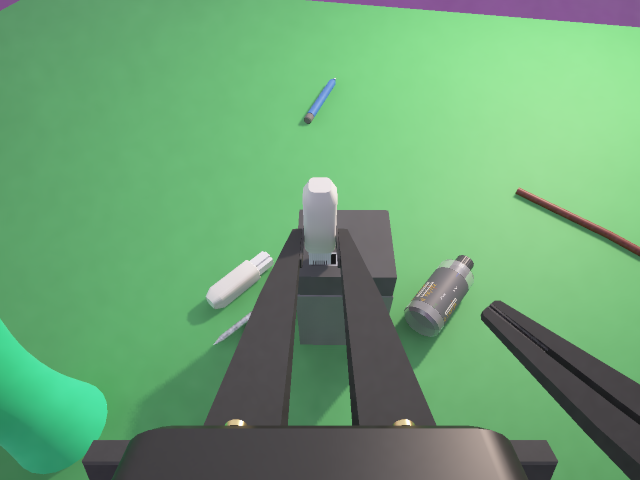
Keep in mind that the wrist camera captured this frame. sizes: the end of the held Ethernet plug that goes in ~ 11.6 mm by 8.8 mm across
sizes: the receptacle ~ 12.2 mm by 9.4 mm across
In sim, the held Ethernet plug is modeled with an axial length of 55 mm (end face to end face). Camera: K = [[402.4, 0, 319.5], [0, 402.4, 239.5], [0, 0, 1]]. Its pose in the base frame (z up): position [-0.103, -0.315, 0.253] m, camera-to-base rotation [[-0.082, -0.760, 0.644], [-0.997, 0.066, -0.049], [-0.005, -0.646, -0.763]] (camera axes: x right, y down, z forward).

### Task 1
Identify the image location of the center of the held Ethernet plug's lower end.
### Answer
[319, 259]

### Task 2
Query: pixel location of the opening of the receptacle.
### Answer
[324, 259]

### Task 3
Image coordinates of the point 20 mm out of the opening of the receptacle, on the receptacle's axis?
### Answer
[324, 235]

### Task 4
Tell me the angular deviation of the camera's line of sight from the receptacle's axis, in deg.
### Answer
38°

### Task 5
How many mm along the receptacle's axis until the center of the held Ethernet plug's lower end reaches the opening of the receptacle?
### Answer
1.2 mm

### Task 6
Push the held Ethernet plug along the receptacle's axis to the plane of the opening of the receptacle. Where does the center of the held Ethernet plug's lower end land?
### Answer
[320, 261]

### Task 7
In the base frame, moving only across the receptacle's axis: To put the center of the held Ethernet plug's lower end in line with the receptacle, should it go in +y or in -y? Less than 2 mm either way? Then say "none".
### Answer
-y

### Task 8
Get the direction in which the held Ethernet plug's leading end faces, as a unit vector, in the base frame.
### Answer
[0.03, 0.00, -1.00]

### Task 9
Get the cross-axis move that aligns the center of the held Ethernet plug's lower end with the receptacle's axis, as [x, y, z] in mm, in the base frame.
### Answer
[1.1, -2.7, 0.0]

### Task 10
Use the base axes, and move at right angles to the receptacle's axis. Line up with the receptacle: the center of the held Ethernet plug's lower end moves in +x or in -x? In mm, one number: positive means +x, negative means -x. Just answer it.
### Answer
1.1

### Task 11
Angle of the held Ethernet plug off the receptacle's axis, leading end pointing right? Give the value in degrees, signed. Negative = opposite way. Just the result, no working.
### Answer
0

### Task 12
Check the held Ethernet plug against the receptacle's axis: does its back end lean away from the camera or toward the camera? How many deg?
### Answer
toward, 2°

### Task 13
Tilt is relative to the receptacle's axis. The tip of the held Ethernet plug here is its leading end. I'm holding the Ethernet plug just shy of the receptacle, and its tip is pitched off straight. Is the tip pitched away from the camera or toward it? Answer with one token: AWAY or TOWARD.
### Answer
AWAY

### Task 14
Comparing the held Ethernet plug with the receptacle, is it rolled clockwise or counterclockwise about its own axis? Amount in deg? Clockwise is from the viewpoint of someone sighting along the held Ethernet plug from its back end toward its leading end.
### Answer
counterclockwise, 1°

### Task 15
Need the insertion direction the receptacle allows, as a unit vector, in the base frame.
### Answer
[0.00, 0.00, -1.00]
